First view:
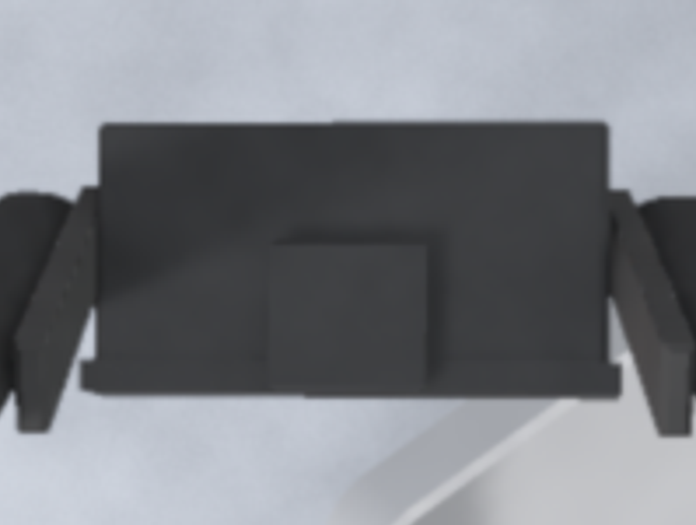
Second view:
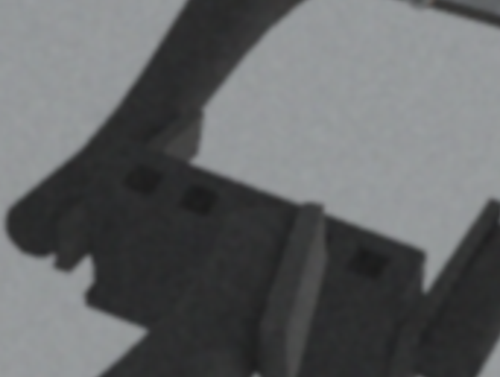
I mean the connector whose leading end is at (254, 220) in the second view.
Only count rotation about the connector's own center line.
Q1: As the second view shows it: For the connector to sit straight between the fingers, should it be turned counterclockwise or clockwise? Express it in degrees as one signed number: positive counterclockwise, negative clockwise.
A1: 4.4

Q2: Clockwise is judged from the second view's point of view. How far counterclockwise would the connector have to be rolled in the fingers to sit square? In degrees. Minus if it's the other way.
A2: 4.4

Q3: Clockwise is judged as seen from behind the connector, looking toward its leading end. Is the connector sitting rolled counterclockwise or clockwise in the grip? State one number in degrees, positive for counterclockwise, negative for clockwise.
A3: 4.4
